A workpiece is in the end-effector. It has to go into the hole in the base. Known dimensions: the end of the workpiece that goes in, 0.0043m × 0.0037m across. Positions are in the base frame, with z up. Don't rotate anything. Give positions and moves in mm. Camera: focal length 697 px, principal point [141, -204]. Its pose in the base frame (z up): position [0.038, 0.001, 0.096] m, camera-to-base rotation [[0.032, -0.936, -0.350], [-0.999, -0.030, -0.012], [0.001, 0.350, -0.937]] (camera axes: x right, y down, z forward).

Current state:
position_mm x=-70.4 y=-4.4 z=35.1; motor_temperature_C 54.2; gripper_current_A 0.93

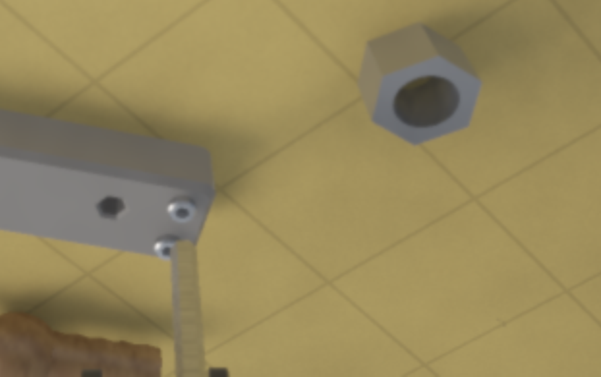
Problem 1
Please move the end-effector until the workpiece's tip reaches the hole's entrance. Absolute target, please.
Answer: x=-70.0 y=7.5 z=28.6
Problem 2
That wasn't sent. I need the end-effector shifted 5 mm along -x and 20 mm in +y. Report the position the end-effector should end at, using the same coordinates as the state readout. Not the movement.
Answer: x=-75.4 y=15.6 z=35.1
